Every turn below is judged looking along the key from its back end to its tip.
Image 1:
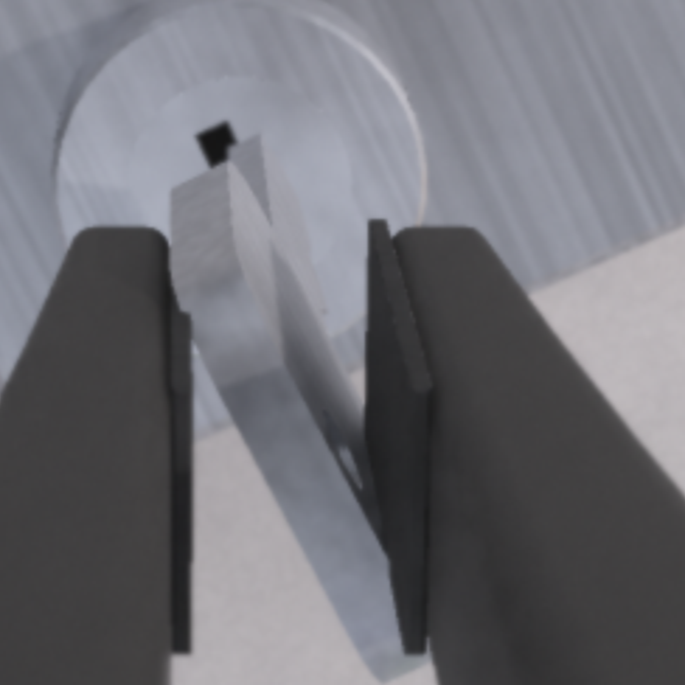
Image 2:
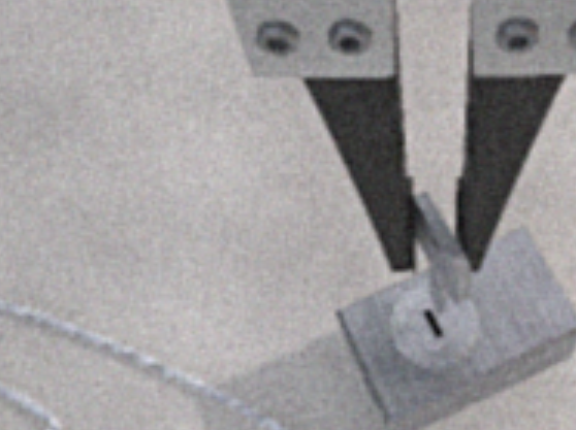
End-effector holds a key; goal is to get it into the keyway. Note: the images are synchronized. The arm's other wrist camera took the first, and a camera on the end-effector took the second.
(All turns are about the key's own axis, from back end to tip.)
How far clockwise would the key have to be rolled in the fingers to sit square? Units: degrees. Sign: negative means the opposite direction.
+27.0

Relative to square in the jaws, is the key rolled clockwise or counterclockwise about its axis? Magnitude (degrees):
counterclockwise, 27.0°

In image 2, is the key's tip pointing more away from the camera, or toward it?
away
